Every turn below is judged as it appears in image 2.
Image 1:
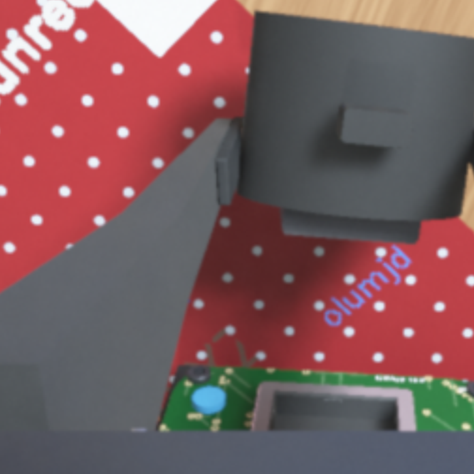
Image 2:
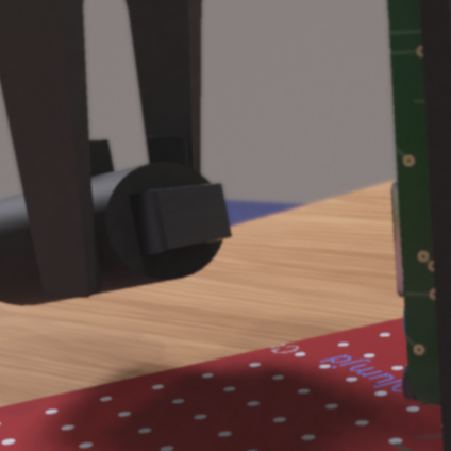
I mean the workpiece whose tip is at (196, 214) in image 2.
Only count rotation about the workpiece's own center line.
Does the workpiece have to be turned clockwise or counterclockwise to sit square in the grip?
Counterclockwise
